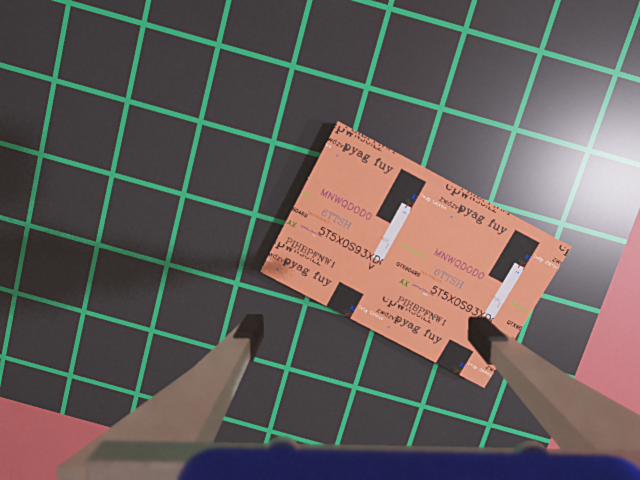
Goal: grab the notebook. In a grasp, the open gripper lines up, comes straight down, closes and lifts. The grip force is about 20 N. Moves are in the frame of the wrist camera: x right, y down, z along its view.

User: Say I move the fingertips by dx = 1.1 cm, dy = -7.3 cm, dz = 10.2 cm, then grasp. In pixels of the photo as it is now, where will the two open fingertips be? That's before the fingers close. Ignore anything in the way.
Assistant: [307, 156] and [427, 156]

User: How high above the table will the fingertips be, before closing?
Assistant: 0.5 cm

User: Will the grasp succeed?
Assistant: No.

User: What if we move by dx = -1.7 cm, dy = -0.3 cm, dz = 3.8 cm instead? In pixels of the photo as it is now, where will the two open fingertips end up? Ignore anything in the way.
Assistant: [233, 301] and [394, 303]

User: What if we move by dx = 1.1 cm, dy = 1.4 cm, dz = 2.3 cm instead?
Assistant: [299, 351] and [475, 353]
